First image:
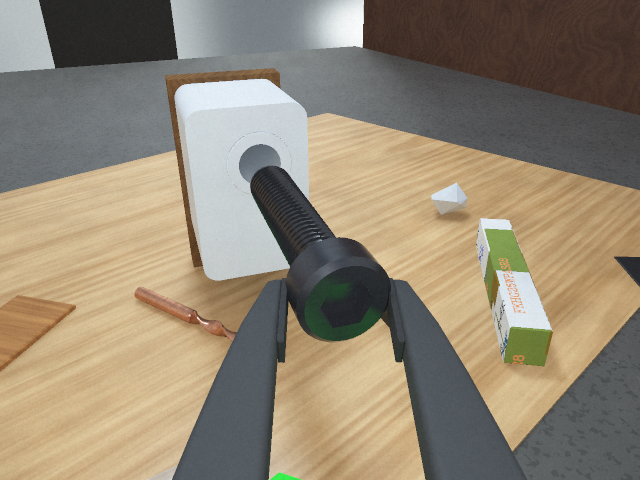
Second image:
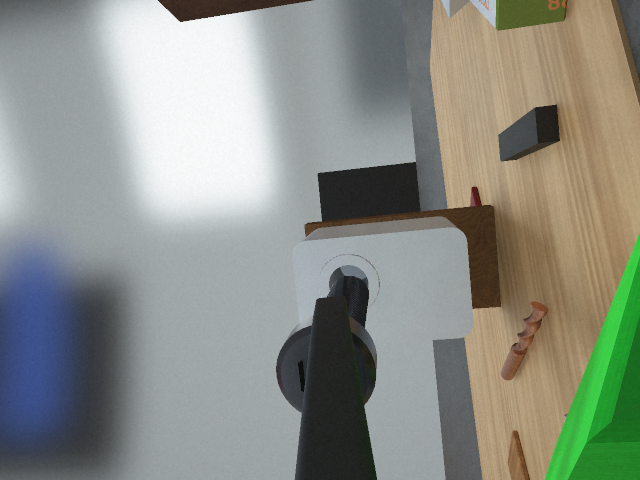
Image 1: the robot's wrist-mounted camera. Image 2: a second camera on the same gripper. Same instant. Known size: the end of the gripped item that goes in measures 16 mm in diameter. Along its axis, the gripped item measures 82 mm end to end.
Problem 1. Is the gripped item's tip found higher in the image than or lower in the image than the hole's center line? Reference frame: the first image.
Lower

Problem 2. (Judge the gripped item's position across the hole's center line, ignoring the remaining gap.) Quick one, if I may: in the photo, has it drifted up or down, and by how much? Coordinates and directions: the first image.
Down, 2 mm

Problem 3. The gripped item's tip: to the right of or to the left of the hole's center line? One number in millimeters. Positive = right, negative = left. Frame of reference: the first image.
0
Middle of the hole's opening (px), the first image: [260, 165]
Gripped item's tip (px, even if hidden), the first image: [269, 184]
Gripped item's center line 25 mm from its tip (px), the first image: [286, 210]
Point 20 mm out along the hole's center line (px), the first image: [271, 182]
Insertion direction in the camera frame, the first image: [-0.31, -0.44, 0.84]
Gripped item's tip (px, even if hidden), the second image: [349, 294]
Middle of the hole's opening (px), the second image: [348, 284]
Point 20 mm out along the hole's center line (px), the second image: [344, 295]
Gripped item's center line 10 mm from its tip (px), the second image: [347, 300]
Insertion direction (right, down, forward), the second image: [0.13, -0.13, 0.98]
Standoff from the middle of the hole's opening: 18 mm
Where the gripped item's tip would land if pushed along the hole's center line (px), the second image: [352, 284]
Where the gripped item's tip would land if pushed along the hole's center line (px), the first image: [260, 169]
